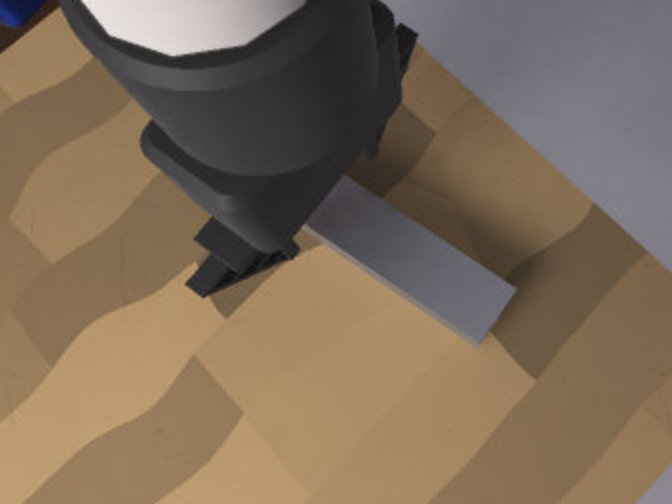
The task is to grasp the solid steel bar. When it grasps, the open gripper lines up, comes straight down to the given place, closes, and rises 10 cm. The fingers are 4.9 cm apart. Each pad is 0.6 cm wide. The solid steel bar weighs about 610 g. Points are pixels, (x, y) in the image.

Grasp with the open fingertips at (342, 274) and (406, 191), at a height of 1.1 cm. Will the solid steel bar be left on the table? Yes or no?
No
